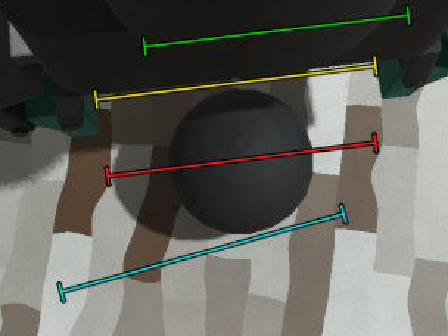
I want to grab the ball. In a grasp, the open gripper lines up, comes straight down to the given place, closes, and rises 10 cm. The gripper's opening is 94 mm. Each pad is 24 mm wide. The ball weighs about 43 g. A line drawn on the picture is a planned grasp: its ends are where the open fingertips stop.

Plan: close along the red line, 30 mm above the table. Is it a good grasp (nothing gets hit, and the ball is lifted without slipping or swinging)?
Yes.
